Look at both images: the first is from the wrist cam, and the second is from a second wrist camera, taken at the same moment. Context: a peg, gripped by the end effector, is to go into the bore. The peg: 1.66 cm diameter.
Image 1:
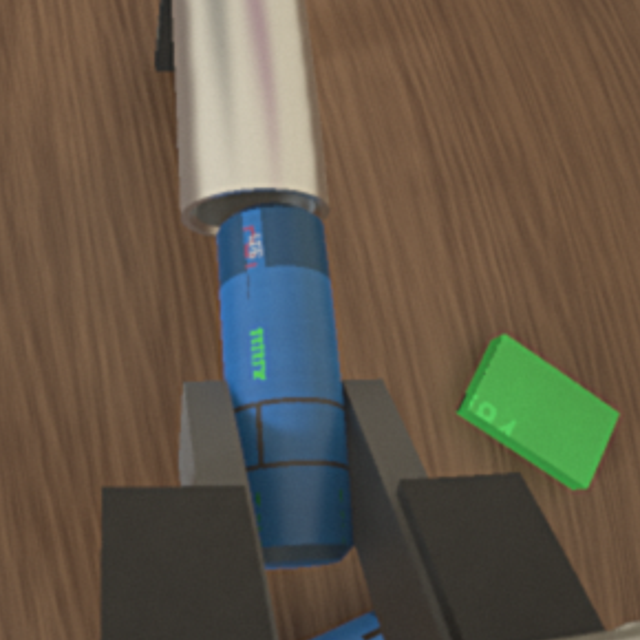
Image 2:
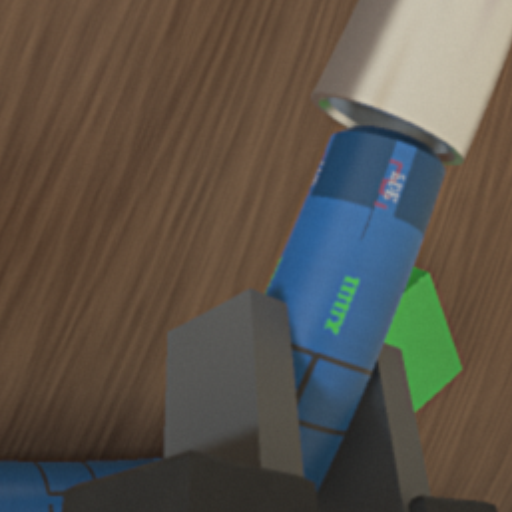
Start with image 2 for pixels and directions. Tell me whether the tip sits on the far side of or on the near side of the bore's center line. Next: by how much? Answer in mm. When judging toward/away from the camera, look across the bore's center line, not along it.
2 mm to the far side
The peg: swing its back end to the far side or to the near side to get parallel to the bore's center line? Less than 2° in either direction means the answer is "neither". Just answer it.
Far side
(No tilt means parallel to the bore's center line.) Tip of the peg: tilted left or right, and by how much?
Left by 6°
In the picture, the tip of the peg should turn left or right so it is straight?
right
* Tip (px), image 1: x=269, y=223
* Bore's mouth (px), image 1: x=255, y=215
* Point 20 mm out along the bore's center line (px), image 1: x=262, y=344
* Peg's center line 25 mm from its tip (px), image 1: x=282, y=379
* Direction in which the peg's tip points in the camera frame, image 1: [0.00, -0.92, 0.39]
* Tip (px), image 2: x=391, y=145
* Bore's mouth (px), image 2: x=385, y=131
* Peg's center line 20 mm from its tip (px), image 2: x=339, y=280
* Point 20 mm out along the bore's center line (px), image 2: x=318, y=262
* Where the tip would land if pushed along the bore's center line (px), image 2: x=395, y=137
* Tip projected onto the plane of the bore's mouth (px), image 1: x=268, y=216
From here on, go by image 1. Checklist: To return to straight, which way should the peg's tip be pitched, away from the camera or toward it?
The tip should be pitched 9° toward the camera.
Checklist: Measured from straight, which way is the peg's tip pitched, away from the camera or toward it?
The tip is pitched 9° away from the camera.
